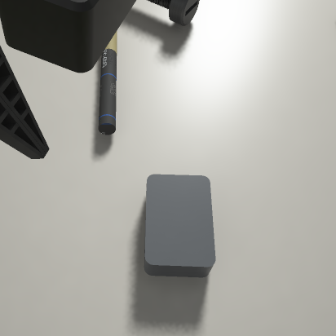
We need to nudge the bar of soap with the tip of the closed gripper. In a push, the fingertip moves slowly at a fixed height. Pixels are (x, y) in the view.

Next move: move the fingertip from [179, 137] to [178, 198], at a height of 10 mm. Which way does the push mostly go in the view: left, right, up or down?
down

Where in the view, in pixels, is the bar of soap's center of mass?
[177, 224]

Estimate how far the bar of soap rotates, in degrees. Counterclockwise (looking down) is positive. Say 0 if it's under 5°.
0
